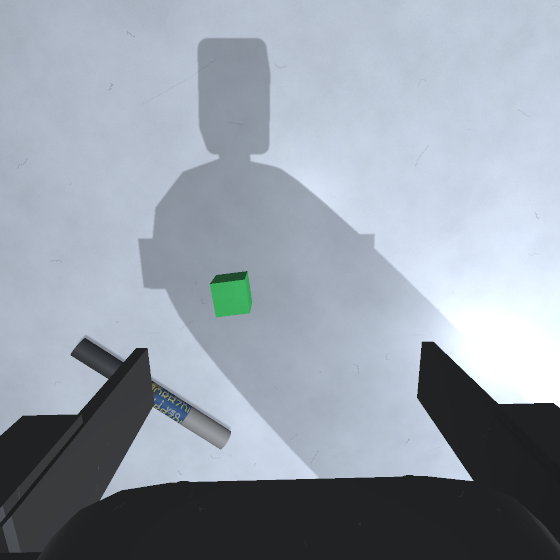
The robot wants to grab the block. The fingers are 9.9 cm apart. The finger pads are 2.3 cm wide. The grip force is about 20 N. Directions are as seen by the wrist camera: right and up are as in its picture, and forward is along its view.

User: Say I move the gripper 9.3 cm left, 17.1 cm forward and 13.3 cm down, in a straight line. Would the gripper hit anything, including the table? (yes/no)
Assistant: no

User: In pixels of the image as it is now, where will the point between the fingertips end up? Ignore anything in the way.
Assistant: (173, 474)

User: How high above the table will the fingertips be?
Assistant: 1.0 cm

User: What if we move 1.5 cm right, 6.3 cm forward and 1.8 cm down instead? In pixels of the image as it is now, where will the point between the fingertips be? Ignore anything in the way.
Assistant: (311, 375)

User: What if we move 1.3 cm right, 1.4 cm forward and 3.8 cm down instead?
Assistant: (315, 455)
